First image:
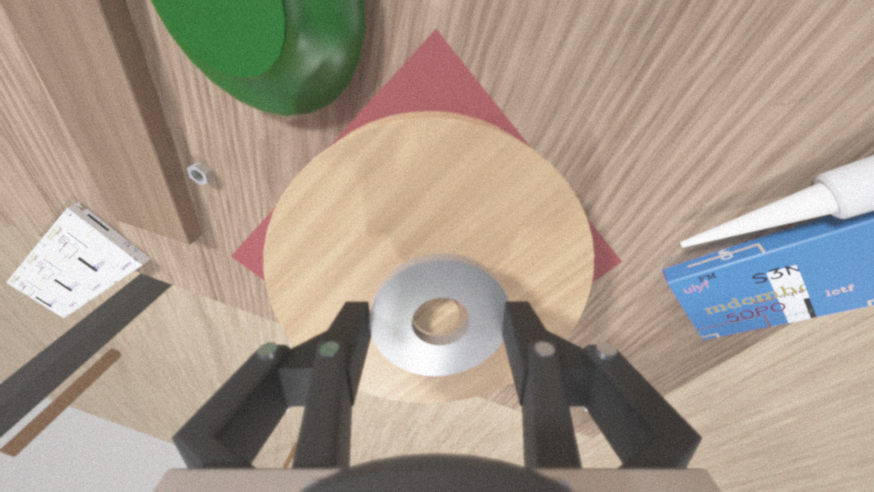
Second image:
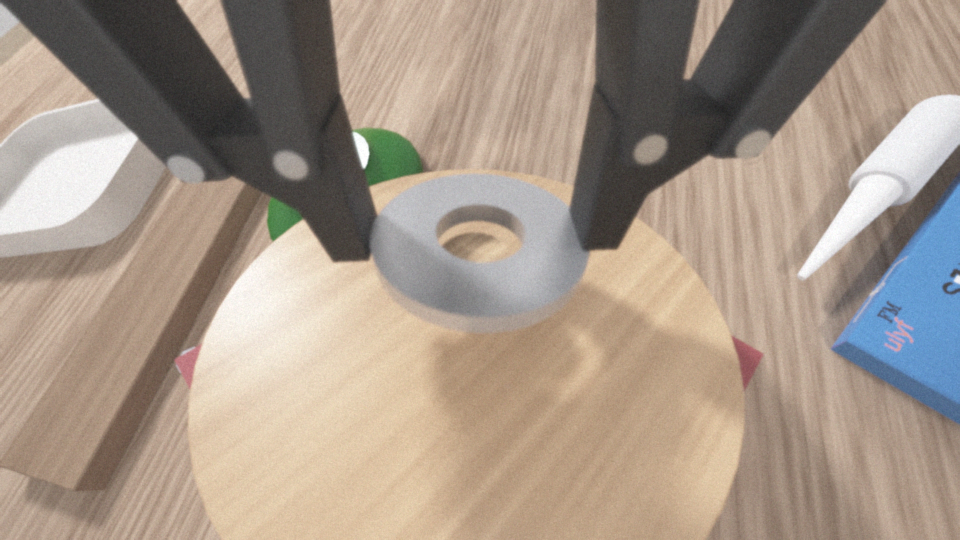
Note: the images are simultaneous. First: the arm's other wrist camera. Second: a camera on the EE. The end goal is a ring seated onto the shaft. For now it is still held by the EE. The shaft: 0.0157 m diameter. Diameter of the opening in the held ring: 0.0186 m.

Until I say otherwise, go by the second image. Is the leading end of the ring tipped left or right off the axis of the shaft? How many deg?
left, 2°
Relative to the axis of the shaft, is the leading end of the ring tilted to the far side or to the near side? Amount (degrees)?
near side, 1°
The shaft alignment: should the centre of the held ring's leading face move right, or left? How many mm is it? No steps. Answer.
left, 1.3 mm
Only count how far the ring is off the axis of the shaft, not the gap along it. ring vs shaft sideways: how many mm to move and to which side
1.3 mm, left
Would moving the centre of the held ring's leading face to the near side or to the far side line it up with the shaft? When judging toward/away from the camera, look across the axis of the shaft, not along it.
near side
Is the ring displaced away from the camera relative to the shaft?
Yes
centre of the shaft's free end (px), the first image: (435, 314)
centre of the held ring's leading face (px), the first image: (439, 313)
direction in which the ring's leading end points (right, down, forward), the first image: [-0.07, -0.42, 0.91]
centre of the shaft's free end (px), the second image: (473, 256)
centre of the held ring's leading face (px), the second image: (479, 248)
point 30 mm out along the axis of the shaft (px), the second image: (471, 120)
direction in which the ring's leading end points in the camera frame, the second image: [-0.04, 0.70, 0.71]
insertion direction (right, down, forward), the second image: [0.00, 0.68, 0.73]
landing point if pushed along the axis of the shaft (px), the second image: (479, 252)
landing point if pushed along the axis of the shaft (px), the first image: (439, 311)
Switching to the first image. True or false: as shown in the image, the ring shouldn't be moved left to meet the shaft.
False
